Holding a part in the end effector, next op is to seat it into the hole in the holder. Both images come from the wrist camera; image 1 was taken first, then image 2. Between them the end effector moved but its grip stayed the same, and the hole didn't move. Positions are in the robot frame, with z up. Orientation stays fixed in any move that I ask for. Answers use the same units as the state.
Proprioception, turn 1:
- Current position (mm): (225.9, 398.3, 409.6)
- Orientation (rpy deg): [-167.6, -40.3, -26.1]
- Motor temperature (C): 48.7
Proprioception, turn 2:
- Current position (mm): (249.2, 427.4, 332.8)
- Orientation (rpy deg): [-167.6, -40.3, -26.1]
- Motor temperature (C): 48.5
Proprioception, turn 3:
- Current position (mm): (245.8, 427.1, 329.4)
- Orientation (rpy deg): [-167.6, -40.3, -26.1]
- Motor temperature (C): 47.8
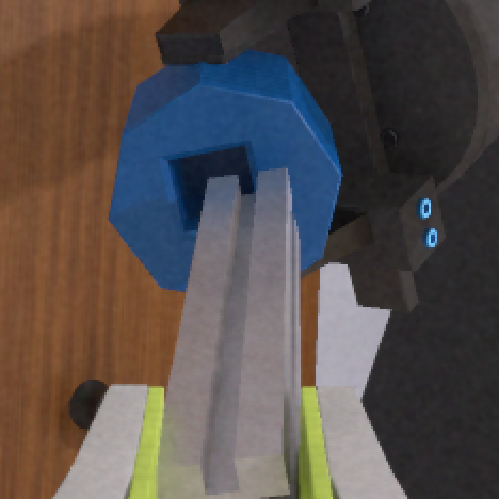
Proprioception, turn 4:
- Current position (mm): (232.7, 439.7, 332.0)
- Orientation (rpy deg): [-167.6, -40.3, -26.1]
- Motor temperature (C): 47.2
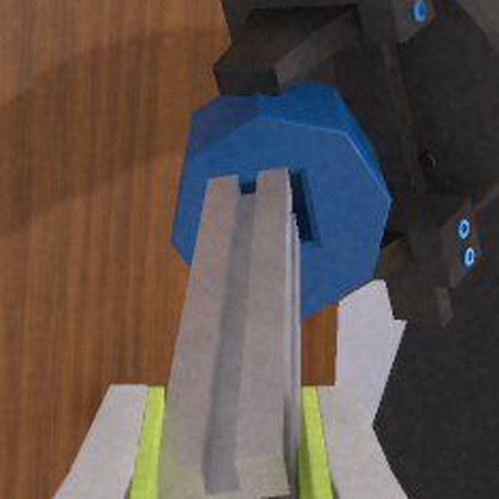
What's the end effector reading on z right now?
332.0

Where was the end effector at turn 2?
(249.2, 427.4, 332.8)
